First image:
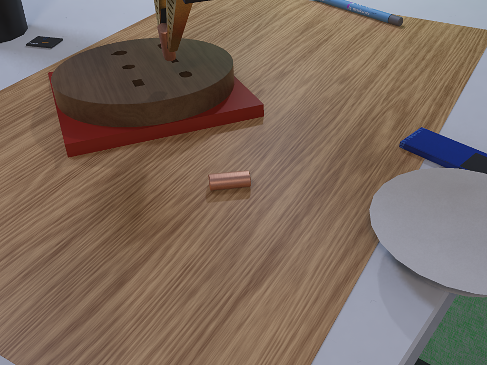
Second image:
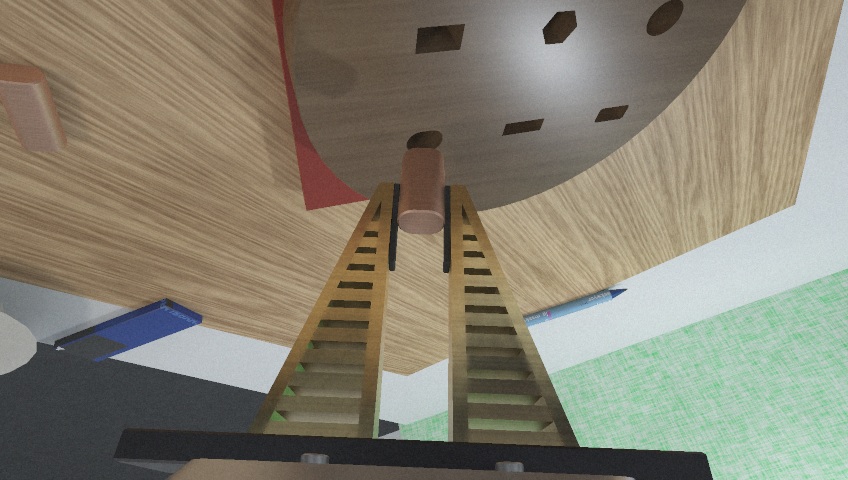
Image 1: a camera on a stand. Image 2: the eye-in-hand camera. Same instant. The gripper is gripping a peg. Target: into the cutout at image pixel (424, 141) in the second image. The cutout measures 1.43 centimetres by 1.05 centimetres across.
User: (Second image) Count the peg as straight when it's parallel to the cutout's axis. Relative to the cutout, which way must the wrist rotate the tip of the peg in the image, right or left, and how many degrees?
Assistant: Left, 15 degrees
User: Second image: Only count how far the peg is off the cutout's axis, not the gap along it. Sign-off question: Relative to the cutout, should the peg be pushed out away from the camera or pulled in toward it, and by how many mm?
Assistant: Out away from the camera, 16.6 mm
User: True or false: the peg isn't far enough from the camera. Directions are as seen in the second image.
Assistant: True
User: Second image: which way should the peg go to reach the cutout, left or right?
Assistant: right
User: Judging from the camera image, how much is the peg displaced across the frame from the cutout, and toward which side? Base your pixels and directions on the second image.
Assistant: 2.9 mm toward the left
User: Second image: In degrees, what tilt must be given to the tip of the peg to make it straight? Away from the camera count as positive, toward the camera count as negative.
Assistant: -15°
